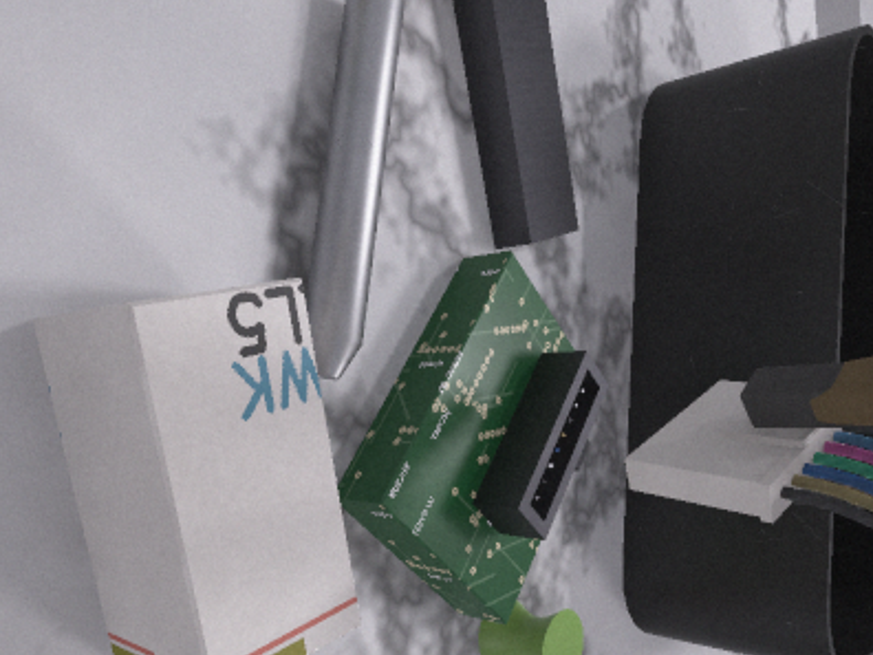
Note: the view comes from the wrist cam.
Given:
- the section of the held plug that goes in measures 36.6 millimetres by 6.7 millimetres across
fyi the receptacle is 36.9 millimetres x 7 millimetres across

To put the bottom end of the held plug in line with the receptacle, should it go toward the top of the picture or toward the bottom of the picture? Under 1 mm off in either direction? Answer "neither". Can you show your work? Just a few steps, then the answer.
Leading end at (676, 431), receptacle at (566, 442)
Gap along the axis ≈ 23.8 mm
Pushed straight in, it lands at (574, 428)
Its miss has a component of 14.6 px toward the top of the picture
Scale that way ≈ 4.48 px/mm
Offset = 14.6 / 4.48 = 3.3 mm
Final answer: down
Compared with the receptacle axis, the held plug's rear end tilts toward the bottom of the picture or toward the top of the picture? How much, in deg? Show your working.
Leading end at (676, 431)
20 mm back along its center line: (774, 445)
If it were straight, that would be at (779, 434)
The difference has a component of 11.0 px toward the bottom of the picture
At about 5.4 px/mm, that's 11.0 / 5.4 = 2.0 mm
Its rear end leans asin(2.0 / 20) = 6° that way, so its leading end points toward the top of the picture
Final answer: 6° down
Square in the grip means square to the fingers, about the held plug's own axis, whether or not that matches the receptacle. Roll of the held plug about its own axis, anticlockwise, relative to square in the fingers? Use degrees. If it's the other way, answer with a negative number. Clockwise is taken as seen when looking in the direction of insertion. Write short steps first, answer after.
Across its leading end, its midline runs from (674, 416) to (678, 446)
Square in the fingers, that would run from (672, 419) to (680, 443)
So it's rolled about 14° clockwise
Final answer: -14
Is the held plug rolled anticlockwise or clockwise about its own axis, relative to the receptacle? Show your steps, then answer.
Across its leading end, its midline runs from (674, 416) to (678, 446)
Matched to the receptacle, that would run from (670, 421) to (681, 441)
So it's rolled about 27° clockwise
Final answer: clockwise
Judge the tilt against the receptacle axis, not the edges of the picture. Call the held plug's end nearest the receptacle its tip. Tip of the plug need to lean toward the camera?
Yes
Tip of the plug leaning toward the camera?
No
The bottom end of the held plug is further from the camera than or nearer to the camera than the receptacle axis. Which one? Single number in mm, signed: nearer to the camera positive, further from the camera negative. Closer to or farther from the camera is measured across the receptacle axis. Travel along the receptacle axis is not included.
-3.0
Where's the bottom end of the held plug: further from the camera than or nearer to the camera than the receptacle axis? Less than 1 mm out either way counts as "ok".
further
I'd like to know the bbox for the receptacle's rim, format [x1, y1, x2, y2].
[529, 368, 600, 522]
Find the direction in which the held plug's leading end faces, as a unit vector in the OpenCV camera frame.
[-0.65, -0.13, 0.75]
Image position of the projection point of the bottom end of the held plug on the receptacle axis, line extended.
(669, 447)
